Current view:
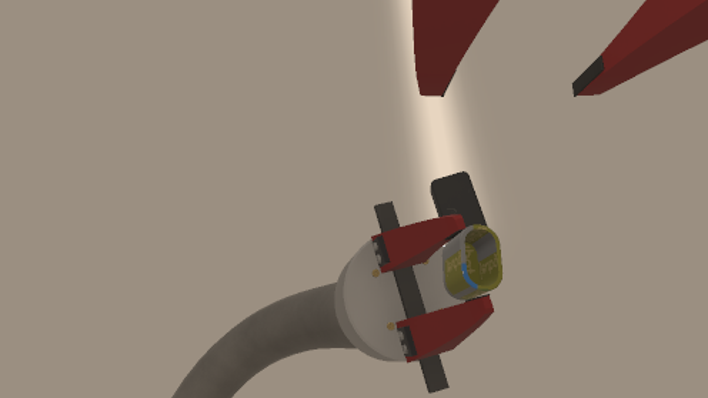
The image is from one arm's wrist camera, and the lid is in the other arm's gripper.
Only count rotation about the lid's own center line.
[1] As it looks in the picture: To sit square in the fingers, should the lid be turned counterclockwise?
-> Yes

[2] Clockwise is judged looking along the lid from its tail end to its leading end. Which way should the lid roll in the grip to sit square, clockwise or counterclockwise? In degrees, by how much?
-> Clockwise, 17 degrees

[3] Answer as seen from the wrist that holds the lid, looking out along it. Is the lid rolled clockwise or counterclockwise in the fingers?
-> Counterclockwise

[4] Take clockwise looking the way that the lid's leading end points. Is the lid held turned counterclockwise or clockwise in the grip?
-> Counterclockwise
